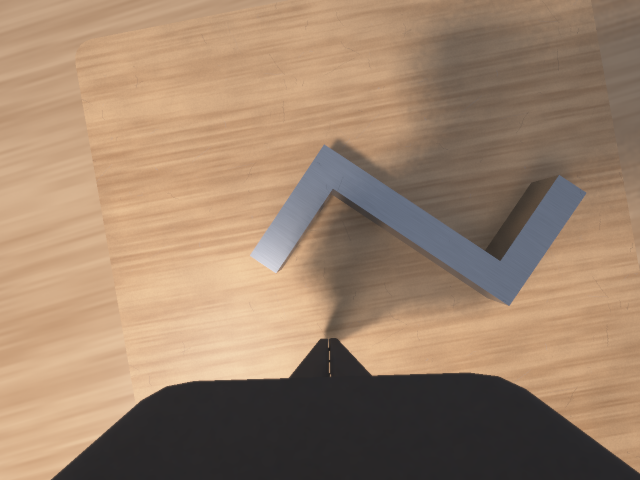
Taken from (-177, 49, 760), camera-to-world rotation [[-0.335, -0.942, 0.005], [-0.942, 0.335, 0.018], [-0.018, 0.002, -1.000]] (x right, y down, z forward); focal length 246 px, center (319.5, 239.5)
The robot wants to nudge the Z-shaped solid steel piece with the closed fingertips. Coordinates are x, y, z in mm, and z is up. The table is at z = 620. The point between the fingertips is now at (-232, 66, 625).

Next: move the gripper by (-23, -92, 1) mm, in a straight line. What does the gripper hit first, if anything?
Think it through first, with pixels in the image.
Path of the gripper's tip: (328, 343) to (502, 328)
Height above the table: 5 mm to 6 mm
Nothing is in the way.
Answer: Nothing

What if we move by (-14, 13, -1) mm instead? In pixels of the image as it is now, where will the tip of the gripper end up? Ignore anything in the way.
(315, 374)

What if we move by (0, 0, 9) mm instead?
(329, 350)
